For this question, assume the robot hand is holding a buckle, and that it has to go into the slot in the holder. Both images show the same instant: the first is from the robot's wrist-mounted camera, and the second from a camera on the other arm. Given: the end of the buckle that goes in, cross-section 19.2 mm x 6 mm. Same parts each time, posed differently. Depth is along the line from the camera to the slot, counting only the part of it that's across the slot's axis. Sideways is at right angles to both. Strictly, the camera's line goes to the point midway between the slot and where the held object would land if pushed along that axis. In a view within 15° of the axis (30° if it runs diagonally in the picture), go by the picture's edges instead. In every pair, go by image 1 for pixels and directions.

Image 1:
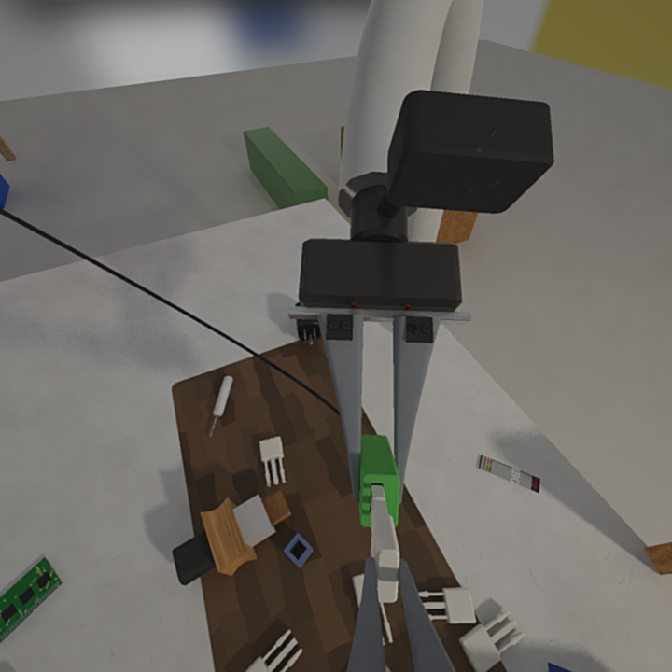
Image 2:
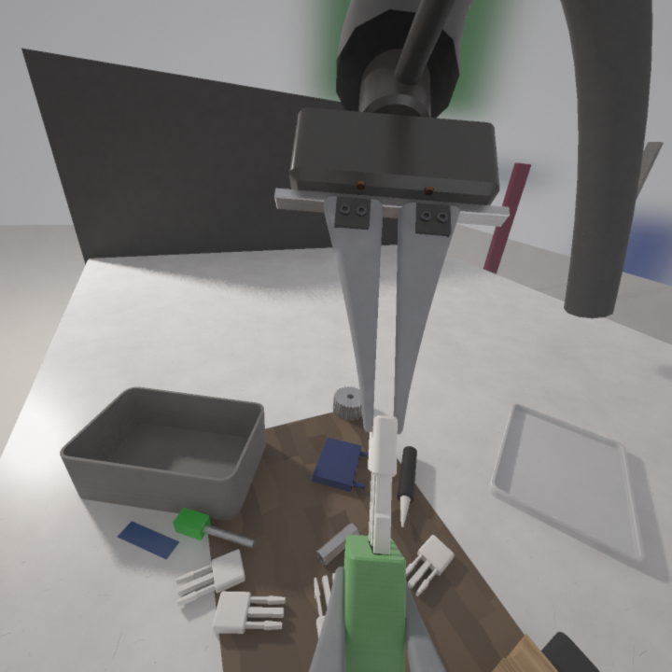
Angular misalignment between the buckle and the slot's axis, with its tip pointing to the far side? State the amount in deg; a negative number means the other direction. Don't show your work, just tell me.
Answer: 0
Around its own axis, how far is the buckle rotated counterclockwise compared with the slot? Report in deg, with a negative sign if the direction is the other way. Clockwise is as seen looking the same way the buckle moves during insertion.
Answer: 0
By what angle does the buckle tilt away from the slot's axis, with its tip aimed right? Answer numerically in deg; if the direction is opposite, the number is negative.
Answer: 0
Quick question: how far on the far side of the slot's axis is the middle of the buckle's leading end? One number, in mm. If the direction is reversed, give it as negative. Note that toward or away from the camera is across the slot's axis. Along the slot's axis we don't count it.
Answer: 0.0

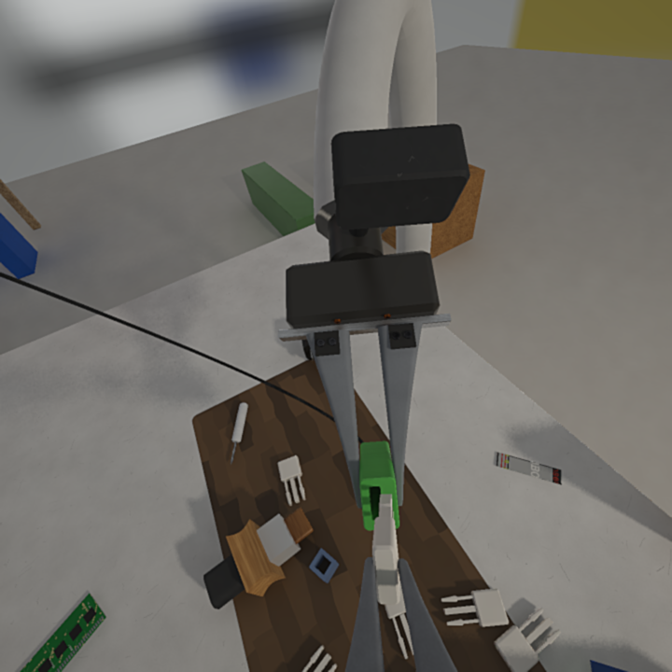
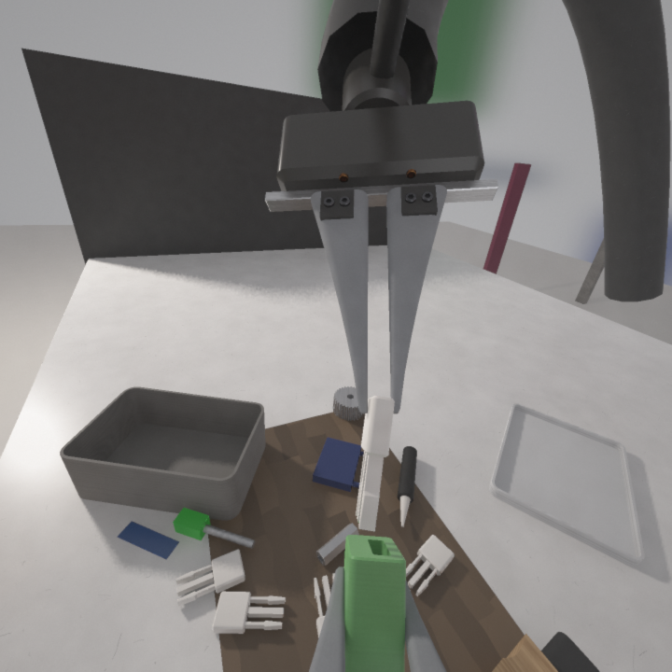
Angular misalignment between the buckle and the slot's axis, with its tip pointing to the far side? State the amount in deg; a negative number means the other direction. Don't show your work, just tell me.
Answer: 5
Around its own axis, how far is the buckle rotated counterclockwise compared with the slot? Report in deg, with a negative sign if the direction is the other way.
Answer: 0
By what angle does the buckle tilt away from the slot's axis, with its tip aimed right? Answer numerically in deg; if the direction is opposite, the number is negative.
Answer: 4
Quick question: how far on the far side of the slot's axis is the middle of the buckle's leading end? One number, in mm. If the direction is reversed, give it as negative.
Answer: -0.8

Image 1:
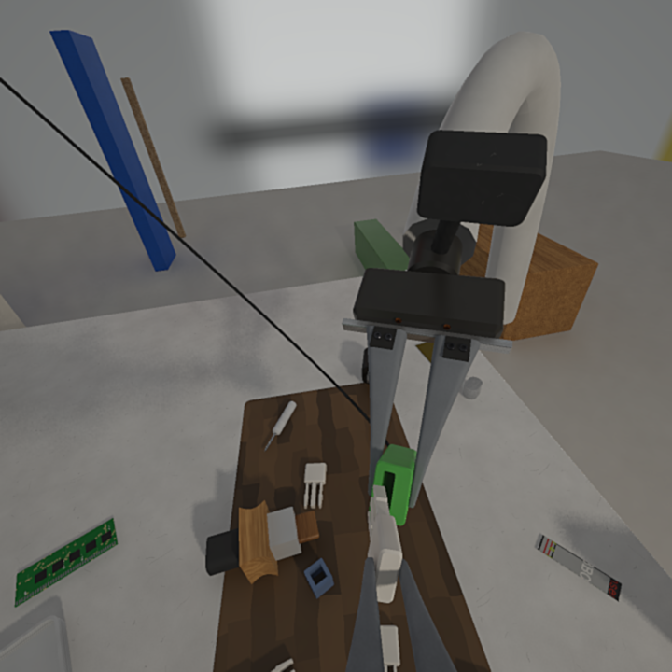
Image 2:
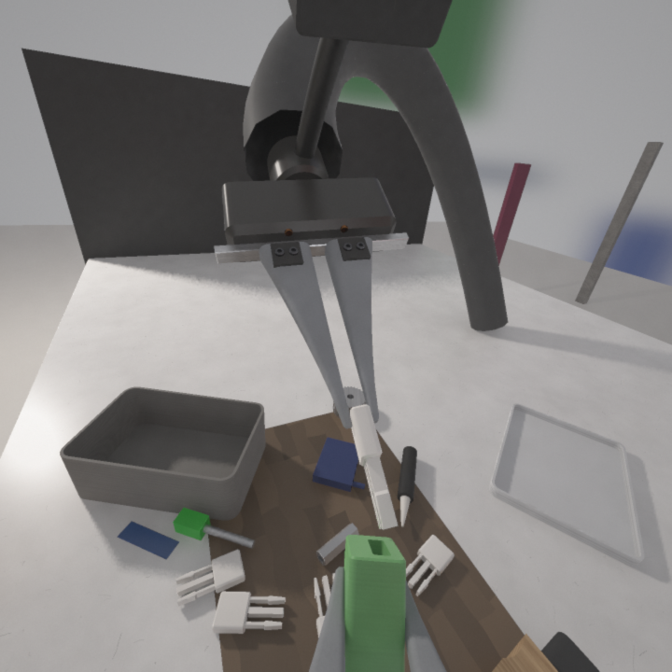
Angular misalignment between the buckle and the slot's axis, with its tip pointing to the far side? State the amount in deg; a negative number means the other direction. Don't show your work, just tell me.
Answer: -8
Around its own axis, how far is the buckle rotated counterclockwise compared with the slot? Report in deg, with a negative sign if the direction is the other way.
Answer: -2
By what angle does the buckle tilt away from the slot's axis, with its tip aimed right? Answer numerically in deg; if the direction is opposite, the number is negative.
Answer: -19
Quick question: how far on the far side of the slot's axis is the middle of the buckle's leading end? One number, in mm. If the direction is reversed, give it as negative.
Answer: 5.5
